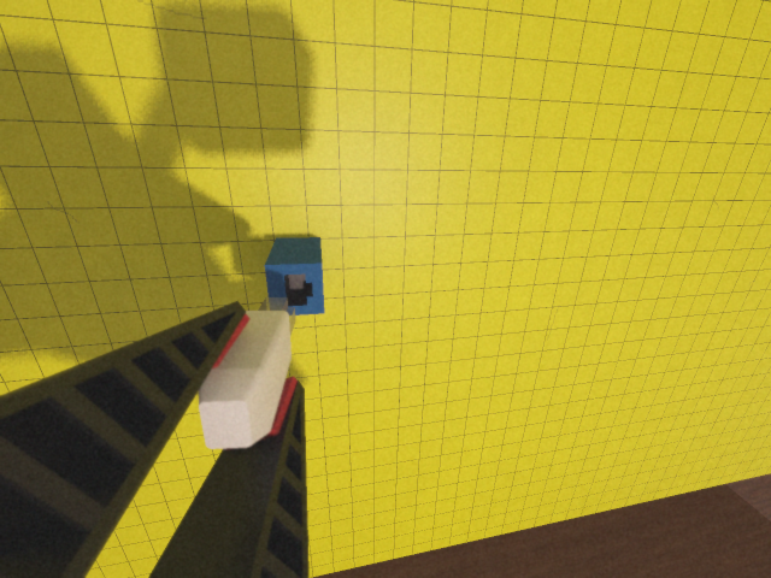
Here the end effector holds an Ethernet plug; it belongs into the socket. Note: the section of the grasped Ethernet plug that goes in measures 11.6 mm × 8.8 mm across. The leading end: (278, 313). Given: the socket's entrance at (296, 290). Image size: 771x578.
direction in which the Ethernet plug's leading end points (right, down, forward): [-0.12, -0.35, 0.93]
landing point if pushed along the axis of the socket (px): (281, 298)
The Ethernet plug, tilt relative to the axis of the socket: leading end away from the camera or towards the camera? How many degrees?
1 degree away
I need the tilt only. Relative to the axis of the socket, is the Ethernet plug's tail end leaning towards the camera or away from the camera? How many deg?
1 degree towards
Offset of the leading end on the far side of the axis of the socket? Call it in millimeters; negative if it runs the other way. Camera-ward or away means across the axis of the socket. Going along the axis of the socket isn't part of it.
4
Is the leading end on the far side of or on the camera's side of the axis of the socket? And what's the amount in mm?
4 mm to the far side
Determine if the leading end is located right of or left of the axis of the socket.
left
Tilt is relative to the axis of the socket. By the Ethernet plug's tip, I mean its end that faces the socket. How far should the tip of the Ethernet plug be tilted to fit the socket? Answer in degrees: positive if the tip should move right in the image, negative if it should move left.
-5°
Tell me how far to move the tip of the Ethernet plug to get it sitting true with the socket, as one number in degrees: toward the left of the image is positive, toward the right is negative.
5°
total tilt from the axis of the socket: 5 degrees
